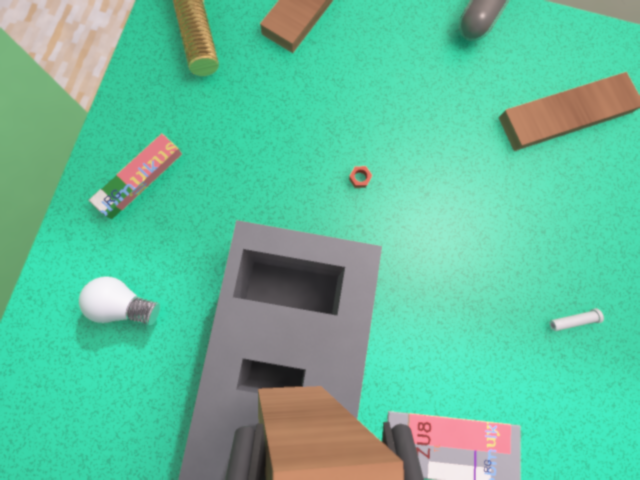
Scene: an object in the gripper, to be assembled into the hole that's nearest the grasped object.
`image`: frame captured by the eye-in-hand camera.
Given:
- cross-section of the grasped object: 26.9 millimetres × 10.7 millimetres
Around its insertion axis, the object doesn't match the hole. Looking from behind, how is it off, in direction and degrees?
Counter-clockwise by 10.7°
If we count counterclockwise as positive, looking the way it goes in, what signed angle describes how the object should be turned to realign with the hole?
-10.7°
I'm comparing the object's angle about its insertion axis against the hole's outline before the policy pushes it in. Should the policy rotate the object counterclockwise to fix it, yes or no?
No.
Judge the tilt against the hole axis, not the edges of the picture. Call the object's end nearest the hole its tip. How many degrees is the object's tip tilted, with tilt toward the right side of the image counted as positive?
-8.1°
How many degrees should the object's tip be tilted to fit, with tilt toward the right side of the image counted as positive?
8.1°
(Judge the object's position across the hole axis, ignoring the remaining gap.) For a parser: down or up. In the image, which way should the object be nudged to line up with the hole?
up
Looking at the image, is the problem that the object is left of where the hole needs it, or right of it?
It's right of it.
